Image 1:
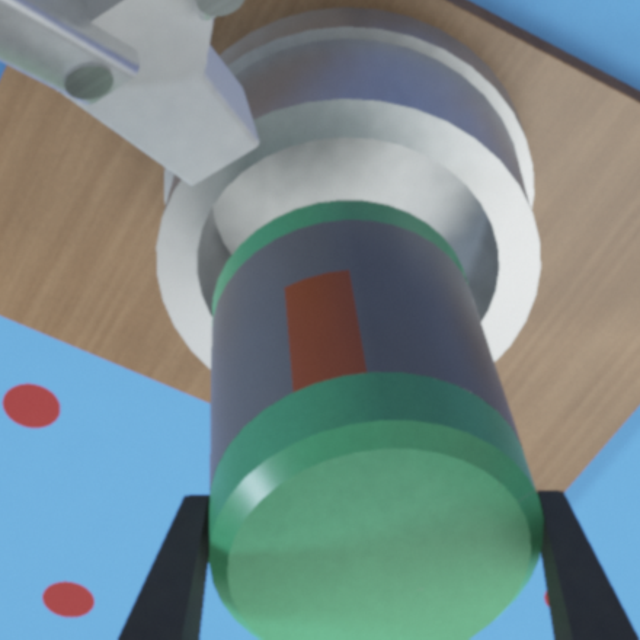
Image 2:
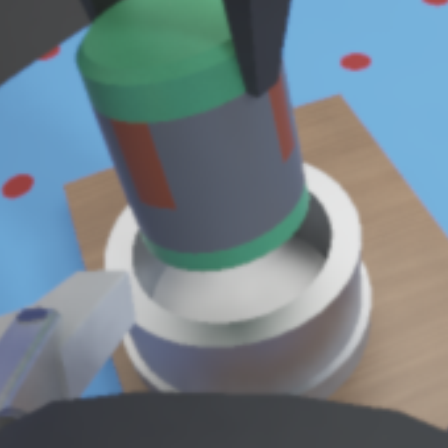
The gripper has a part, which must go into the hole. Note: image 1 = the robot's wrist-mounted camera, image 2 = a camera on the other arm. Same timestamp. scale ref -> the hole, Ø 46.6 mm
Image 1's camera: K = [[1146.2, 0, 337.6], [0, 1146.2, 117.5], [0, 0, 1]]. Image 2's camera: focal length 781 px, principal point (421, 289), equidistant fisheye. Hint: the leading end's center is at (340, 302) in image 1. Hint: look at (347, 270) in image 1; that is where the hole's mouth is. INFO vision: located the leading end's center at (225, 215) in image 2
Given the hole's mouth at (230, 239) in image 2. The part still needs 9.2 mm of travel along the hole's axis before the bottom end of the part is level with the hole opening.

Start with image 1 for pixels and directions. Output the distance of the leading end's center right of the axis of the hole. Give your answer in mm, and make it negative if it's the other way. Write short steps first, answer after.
Leading end at (340, 302), hole at (347, 270)
Gap along the axis ≈ 9.2 mm
Pushed straight in, it lands at (340, 266)
Its miss has a component of 7.3 px left
Scale that way ≈ 6.51 px/mm
Offset = 7.3 / 6.51 = 1.1 mm
So: -1.1
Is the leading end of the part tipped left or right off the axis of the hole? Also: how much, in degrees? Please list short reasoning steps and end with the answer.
Leading end at (340, 302)
30 mm back along its center line: (362, 446)
If it were straight, that would be at (337, 448)
The difference has a component of 24.8 px right
At about 8.12 px/mm, that's 24.8 / 8.12 = 3.1 mm
Its rear end leans asin(3.1 / 30) = 6° that way, so its leading end points left
So: 6° left
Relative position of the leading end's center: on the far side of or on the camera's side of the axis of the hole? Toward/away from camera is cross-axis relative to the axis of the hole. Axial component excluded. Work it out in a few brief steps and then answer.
Image 1: leading end at (340, 302), hole at (347, 270)
Image 2: leading end at (225, 215), hole at (230, 239)
Let g be the gap along the axis, d the offset away from image 1's camera, and s the offset to the right in image 1
s ≈ -1.1 mm
In image 1 it looks 4.6 mm out along the axis: 0.57 g + 0.82 d = 4.6
In image 2 it looks 0.1 mm across the axis (right is positive): 0.79 d - 0.62 s = 0.1
Solving: g = 9.1 mm, d = -0.7 mm
So: Camera's side
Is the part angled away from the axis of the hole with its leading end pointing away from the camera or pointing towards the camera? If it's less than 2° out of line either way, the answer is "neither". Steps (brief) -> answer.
If it were straight, the part would be seen about 36° from end-on
It's seen about 36° from end-on
Its rear end leans 36 - 36 = 0°
So: neither
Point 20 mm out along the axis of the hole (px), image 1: (347, 354)
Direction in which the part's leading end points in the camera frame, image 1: [-0.09, -0.45, 0.89]
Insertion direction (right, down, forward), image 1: [0.01, -0.46, 0.89]
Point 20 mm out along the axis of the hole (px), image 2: (217, 174)
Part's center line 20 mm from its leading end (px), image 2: (204, 142)
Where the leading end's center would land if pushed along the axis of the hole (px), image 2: (231, 243)
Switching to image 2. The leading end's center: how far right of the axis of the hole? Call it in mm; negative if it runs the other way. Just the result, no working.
+0.1
